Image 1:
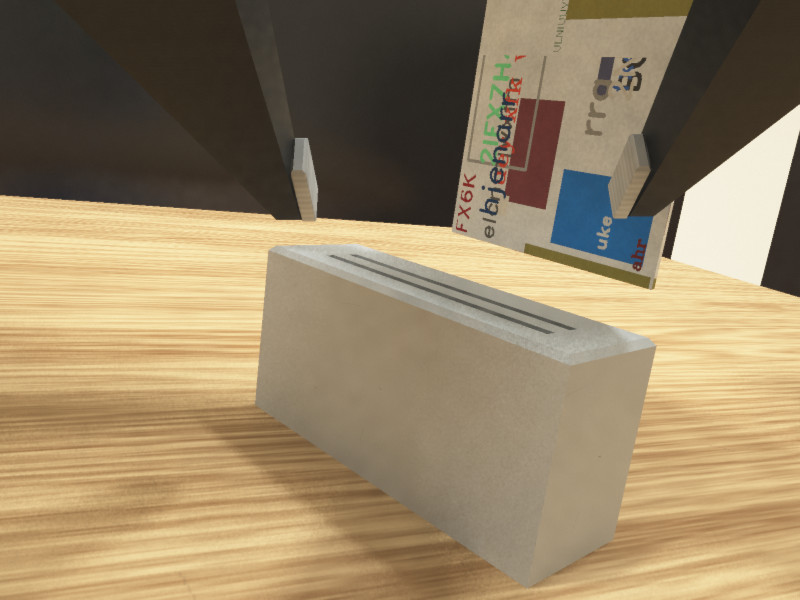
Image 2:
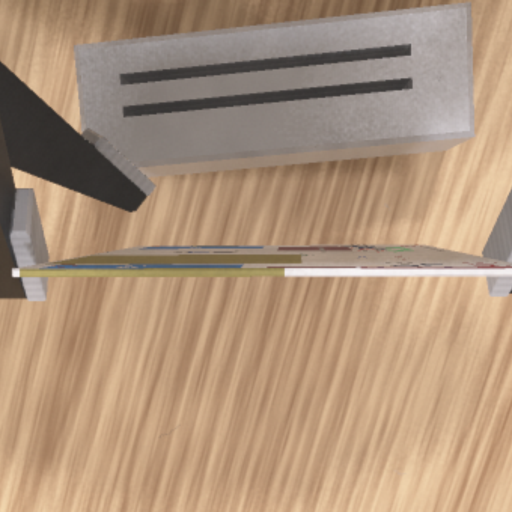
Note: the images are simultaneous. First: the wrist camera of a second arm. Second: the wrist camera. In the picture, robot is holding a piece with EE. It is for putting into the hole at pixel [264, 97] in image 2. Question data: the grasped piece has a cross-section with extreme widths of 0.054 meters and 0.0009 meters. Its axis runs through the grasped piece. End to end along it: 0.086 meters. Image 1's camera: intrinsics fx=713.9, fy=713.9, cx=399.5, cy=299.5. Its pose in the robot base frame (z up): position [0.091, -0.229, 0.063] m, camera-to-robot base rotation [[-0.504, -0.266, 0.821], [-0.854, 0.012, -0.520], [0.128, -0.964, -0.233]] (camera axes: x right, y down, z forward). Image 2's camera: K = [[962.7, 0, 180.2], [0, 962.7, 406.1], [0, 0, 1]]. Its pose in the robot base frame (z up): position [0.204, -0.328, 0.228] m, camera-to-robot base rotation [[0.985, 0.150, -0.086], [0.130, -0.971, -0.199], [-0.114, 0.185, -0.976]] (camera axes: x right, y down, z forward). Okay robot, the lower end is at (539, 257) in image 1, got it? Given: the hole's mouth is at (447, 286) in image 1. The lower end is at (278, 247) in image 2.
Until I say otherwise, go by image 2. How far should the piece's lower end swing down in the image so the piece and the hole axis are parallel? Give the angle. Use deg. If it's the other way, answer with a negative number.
0.4
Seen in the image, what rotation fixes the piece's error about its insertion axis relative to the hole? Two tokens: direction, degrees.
anticlockwise 4.2
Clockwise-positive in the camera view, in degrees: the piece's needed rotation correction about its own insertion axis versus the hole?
-4.2°
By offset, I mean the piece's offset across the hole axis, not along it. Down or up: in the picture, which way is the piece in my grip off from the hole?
down
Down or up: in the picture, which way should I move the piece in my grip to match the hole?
up
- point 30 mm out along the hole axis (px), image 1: (472, 119)
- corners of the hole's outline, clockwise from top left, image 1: (350, 255), (357, 254), (575, 328), (568, 329)
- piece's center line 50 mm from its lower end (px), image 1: (586, 4)
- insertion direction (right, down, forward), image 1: [-0.13, 0.96, 0.23]
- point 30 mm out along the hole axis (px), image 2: (259, 73)
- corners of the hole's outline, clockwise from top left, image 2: (124, 106), (410, 77), (410, 89), (125, 117)
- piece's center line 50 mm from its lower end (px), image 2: (271, 258)
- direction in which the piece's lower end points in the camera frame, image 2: [0.12, -0.19, 0.97]
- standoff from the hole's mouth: 4.5 mm
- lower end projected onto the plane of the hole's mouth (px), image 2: (278, 247)
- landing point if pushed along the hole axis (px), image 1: (535, 278)
